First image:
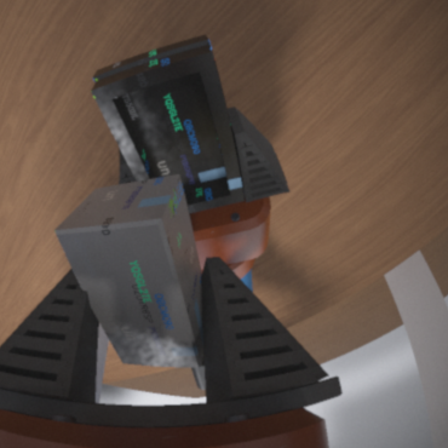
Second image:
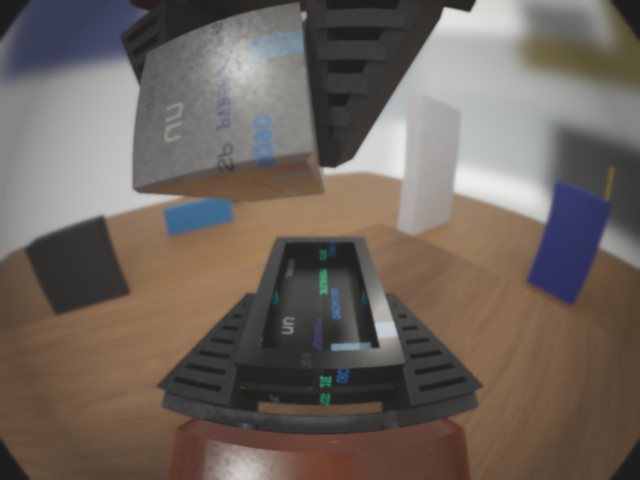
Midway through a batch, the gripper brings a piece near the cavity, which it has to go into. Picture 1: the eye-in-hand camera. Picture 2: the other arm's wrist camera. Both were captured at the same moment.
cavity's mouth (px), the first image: [179, 152]
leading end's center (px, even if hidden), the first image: [158, 254]
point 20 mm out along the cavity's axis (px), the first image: [182, 184]
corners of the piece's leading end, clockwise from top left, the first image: [99, 189], [177, 176], [207, 306], [143, 308]
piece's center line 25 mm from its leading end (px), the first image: [139, 304]
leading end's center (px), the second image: [264, 192]
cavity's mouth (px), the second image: [319, 281]
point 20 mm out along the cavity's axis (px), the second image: [319, 233]
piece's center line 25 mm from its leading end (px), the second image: [259, 101]
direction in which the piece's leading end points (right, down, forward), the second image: [0.09, 0.99, 0.12]
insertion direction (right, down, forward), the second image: [0.00, 0.89, 0.46]
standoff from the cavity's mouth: 38.3 mm
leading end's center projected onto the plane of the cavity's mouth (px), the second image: [278, 307]
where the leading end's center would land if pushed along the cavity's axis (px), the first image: [159, 184]
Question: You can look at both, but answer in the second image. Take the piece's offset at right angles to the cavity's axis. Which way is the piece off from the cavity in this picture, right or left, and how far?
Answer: Left, 15.2 mm
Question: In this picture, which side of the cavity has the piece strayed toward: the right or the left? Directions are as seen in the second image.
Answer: It has strayed toward the left.
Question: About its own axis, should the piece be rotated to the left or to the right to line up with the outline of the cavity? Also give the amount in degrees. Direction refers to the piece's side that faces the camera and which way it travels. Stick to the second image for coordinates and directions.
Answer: right, 2°
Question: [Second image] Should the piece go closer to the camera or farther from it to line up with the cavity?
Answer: Farther
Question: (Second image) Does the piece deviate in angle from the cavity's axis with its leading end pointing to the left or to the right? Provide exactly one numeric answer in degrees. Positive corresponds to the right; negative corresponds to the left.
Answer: 3
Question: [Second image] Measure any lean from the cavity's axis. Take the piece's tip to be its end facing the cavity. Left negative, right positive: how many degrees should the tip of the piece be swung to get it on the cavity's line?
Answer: -3°
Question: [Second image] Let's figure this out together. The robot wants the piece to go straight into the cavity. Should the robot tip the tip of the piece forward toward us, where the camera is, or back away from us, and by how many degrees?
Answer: Back away from us, 21 degrees.
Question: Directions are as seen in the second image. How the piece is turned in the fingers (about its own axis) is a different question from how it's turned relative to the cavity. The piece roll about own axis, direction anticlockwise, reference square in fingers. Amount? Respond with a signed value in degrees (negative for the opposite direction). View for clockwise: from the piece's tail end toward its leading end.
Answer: 15
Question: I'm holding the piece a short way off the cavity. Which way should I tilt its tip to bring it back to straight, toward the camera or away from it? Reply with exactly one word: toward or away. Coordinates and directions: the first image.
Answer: toward
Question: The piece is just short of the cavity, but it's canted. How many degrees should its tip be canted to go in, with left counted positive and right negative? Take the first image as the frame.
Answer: +11°
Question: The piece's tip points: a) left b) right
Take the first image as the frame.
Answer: b
